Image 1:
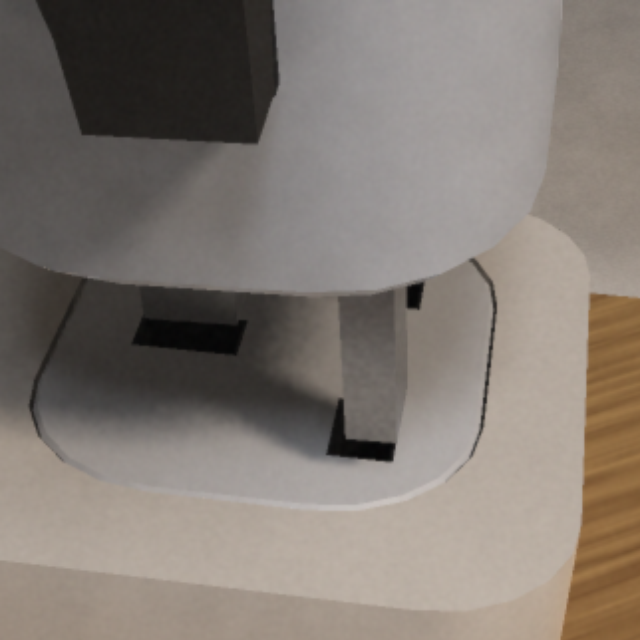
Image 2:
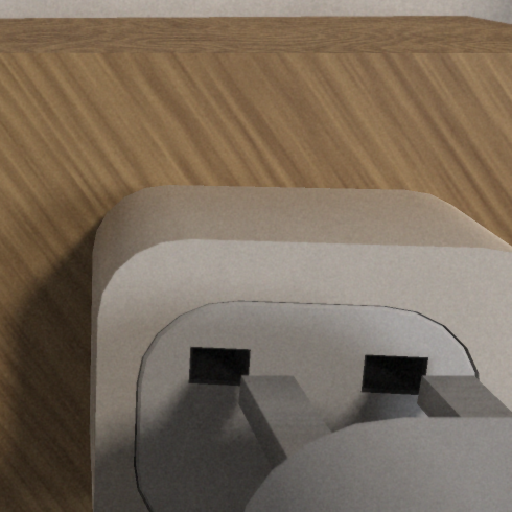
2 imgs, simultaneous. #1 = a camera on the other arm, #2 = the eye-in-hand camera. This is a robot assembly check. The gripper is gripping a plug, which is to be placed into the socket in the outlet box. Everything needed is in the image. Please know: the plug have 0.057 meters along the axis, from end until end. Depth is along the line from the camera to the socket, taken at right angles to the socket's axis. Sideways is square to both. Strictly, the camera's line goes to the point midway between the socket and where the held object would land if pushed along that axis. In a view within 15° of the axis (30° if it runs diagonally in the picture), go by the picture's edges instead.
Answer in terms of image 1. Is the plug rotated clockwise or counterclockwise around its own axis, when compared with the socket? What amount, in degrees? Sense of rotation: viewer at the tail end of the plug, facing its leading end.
clockwise, 1°
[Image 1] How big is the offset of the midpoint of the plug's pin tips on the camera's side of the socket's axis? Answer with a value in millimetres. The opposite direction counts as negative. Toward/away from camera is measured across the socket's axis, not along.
3.8
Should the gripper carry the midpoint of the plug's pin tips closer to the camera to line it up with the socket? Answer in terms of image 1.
no
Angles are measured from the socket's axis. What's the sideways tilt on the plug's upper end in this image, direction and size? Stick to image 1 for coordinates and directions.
Left, 4°
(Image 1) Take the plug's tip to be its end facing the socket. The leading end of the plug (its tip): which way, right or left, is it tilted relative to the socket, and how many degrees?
Right, 4°
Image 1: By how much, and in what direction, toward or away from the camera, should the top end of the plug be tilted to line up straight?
6° away from the camera
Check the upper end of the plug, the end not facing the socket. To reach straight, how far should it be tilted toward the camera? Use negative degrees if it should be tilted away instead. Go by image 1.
-6°
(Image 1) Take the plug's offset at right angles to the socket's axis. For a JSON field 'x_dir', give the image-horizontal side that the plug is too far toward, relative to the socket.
right
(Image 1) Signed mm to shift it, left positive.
0.8 mm
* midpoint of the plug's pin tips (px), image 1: [283, 316]
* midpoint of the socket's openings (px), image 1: [273, 341]
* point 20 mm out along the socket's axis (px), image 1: [274, 134]
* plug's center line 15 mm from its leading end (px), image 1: [270, 167]
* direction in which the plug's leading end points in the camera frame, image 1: [0.06, 0.66, 0.75]
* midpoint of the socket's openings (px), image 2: [300, 434]
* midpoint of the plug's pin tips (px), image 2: [343, 452]
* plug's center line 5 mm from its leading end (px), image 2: [362, 481]
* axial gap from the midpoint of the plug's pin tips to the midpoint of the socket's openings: 5.2 mm
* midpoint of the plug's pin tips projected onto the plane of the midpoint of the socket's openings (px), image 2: [329, 426]
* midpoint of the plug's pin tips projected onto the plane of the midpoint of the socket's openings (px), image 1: [282, 367]
